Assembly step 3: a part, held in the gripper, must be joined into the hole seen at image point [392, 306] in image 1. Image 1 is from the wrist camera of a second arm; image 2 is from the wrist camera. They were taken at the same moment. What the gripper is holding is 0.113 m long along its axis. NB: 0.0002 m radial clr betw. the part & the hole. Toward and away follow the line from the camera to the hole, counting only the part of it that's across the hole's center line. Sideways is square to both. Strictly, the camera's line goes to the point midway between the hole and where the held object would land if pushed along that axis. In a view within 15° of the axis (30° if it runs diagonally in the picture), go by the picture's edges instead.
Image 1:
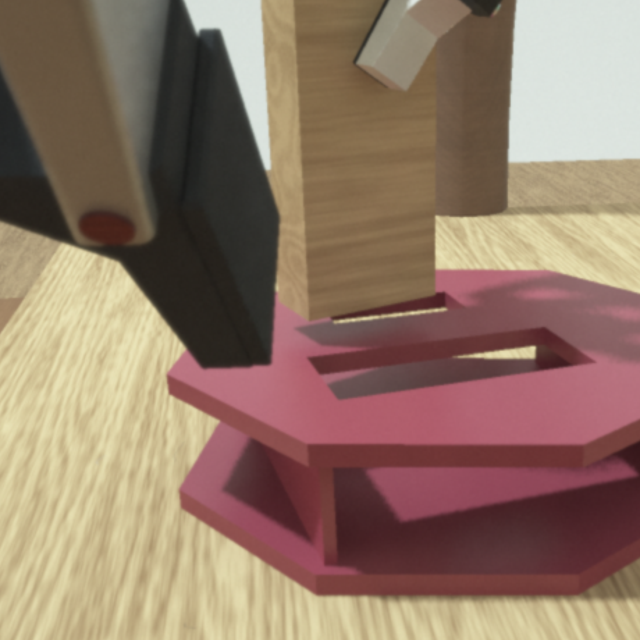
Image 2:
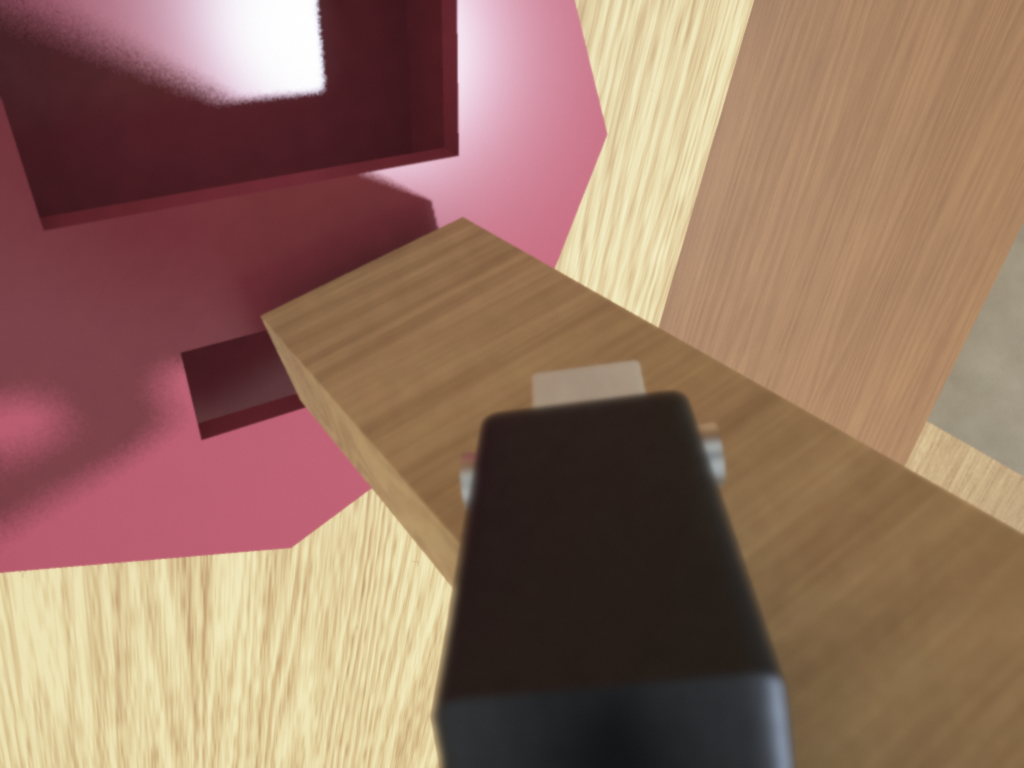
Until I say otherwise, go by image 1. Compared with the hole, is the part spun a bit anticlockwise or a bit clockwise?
anticlockwise
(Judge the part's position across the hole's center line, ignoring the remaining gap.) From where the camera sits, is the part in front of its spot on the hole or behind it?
in front
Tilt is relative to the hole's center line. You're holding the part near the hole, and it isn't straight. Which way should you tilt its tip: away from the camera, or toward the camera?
toward
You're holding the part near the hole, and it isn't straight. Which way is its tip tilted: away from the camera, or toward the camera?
away
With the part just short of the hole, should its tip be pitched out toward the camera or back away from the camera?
Out toward the camera
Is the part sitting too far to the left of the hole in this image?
Yes
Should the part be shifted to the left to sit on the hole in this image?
No
